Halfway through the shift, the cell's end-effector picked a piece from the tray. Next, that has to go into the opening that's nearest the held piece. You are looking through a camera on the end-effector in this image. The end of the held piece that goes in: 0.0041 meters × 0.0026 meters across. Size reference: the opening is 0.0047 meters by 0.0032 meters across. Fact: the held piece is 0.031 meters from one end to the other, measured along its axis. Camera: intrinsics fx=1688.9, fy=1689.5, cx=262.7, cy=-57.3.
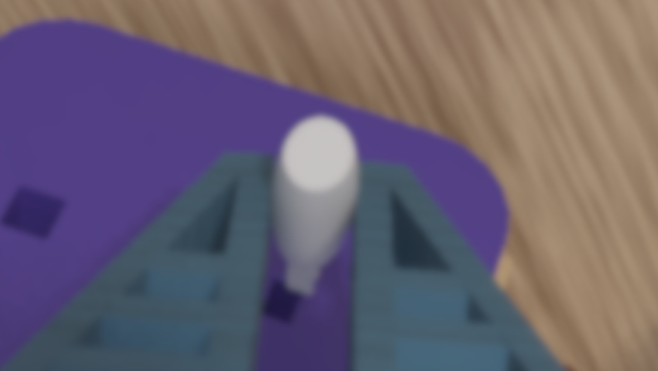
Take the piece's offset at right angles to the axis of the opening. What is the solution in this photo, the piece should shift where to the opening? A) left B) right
A

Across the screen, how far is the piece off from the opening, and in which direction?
1.8 mm to the right

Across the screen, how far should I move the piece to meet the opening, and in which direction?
1.8 mm to the left

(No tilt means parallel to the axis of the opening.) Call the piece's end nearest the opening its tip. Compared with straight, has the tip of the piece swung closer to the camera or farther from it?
farther

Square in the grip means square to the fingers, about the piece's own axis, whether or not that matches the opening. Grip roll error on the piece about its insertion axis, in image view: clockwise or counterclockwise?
clockwise

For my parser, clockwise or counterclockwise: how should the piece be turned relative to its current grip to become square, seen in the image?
counterclockwise
